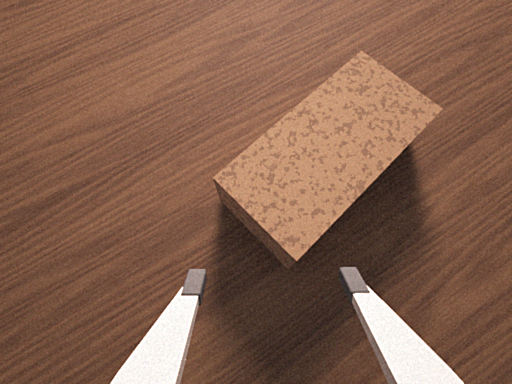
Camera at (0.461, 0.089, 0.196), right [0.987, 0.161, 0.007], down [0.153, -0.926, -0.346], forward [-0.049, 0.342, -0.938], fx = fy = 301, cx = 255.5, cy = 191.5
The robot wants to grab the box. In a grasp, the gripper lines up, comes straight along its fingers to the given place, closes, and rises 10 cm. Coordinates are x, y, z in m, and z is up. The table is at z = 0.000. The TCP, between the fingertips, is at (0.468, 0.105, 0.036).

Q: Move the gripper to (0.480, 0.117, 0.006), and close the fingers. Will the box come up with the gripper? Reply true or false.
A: false

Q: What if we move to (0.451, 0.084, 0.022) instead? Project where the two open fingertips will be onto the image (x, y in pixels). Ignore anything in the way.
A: (169, 309) and (296, 307)

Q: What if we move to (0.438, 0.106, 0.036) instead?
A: (149, 261) and (280, 259)

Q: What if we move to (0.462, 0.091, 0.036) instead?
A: (189, 300) and (324, 298)

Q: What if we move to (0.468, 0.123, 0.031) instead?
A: (215, 241) and (338, 240)

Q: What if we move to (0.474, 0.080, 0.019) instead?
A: (212, 325) and (338, 323)
